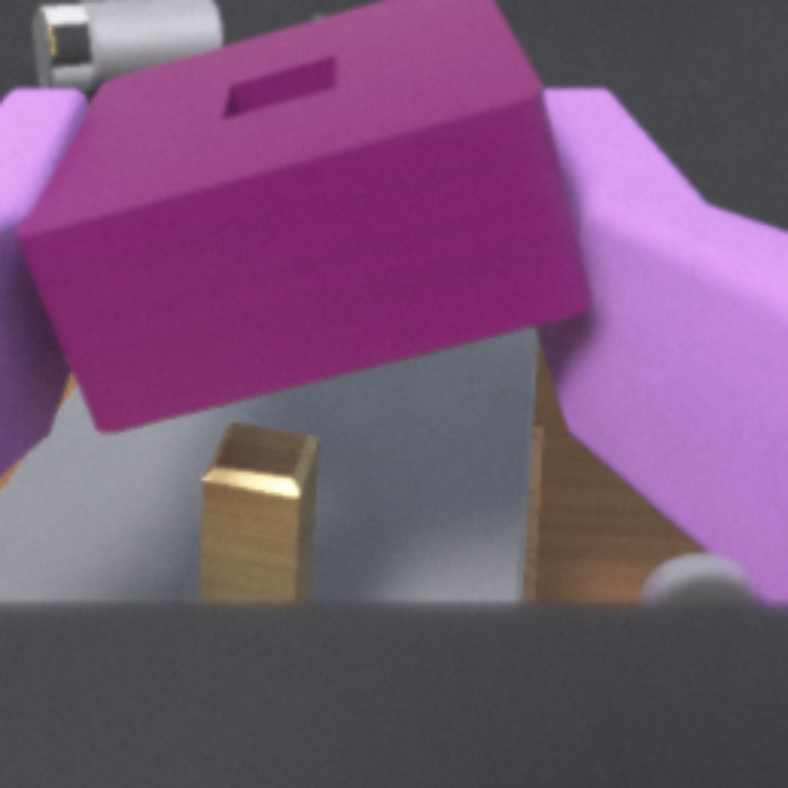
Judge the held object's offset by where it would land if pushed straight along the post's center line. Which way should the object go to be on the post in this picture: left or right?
left
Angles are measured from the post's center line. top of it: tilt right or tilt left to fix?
right
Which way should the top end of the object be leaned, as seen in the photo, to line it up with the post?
Right
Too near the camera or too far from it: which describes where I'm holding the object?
Too far from it.
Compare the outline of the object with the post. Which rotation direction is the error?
Counterclockwise
